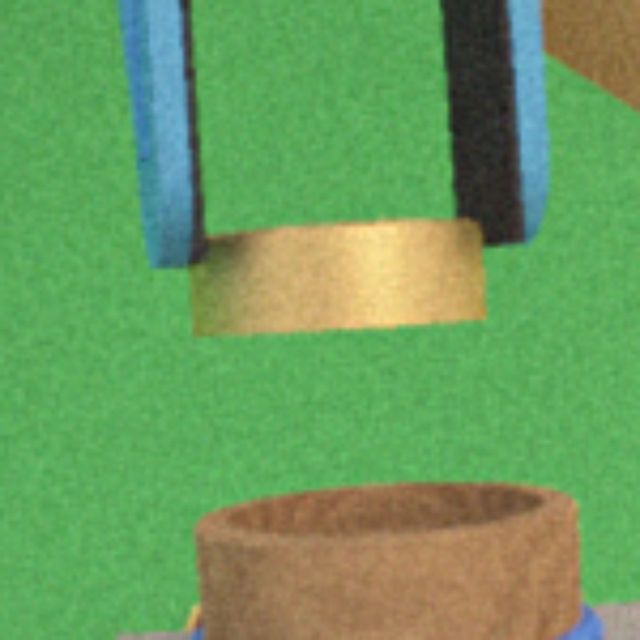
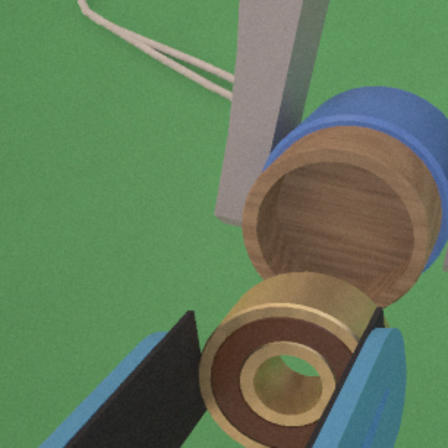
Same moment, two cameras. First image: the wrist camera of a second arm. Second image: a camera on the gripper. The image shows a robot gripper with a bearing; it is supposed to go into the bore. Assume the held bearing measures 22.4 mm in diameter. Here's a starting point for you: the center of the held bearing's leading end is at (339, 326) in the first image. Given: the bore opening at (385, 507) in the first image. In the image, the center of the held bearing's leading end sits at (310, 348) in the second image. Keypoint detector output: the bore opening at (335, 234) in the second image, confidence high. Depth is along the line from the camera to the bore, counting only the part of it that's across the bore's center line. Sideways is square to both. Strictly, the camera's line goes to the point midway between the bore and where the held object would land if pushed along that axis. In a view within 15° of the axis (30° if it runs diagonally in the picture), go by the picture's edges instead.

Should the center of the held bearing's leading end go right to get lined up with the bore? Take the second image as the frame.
No

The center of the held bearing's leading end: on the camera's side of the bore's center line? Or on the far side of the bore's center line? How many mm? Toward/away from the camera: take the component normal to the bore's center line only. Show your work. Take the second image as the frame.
The second image: leading end at (310, 348), bore at (335, 234)
The first image: leading end at (339, 326), bore at (385, 507)
Let g be the gap along the axis, d the offset away from the second image's camera, and s the offset to the right in the second image
s ≈ 5.6 mm
In the second image it looks 13.3 mm out along the axis: 0.55 g + 0.84 d - 0.03 s = 13.3
In the first image it looks 14.1 mm out along the axis: 0.99 g + 0.14 d + 0.05 s = 14.1
Solving: g = 12.9 mm, d = 7.6 mm
So: 7.6 mm to the far side
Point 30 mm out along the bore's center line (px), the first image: (358, 84)
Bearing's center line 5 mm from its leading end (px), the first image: (335, 261)
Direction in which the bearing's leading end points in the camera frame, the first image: [0.06, 0.98, 0.18]
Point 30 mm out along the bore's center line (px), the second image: (240, 369)
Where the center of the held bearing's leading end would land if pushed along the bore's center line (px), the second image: (343, 294)
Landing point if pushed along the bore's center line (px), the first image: (350, 492)
